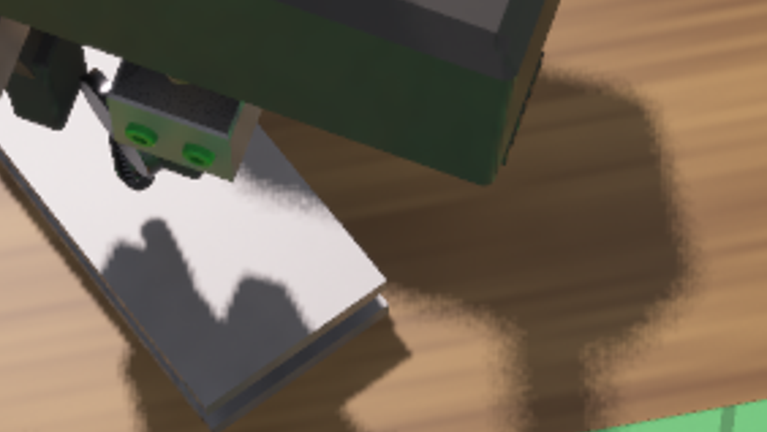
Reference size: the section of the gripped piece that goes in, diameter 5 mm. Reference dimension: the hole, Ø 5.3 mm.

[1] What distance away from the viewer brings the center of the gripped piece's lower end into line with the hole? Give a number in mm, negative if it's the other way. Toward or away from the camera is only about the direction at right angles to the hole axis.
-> +3.6
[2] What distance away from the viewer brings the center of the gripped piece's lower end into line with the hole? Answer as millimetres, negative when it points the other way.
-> +3.6
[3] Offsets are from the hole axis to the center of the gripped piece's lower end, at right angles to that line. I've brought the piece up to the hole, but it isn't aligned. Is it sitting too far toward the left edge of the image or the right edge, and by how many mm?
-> The left edge, 1.0 mm
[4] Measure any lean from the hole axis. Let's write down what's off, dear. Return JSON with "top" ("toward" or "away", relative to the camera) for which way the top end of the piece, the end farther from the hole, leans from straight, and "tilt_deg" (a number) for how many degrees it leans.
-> {"top": "toward", "tilt_deg": 6.9}
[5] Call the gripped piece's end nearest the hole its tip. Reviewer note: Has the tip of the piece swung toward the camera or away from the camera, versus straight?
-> The tip has swung 6.9° away from the camera.
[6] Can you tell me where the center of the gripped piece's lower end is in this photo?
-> (130,169)
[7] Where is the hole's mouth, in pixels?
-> (139,176)
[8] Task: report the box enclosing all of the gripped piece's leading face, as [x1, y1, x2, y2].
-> [115, 155, 145, 183]
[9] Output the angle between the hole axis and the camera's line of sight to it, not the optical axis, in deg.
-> 27.0°
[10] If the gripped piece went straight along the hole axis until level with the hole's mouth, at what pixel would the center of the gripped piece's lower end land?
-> (138,197)
